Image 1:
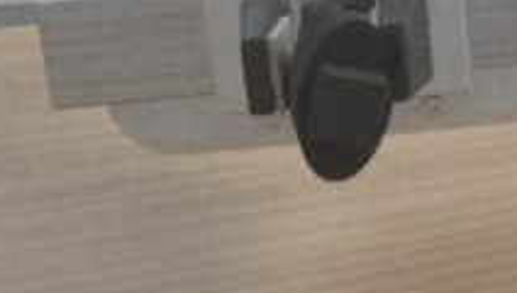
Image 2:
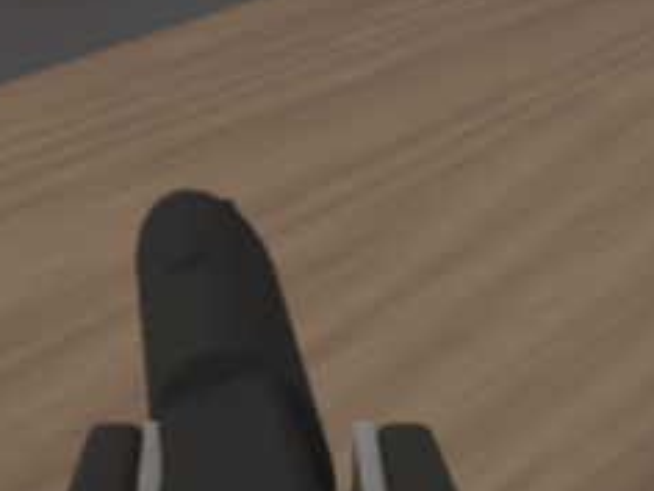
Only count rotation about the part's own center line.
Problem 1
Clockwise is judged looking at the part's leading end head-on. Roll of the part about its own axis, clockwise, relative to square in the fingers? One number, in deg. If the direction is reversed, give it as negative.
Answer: 17.8
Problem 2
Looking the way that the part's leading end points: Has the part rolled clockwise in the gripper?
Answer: no
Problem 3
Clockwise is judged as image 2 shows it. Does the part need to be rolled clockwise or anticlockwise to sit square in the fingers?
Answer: clockwise
